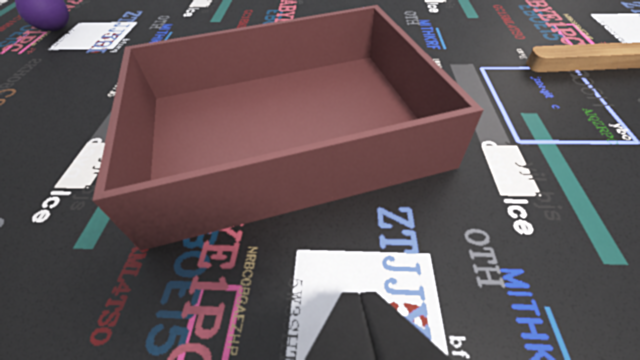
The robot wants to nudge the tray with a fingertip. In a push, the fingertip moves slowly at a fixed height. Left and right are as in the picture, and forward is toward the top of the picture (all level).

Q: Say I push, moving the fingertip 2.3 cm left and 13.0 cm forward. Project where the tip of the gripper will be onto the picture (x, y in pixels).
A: (306, 95)

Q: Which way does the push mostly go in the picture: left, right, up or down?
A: up

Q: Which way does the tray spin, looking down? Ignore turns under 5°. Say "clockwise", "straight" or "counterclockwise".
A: counterclockwise
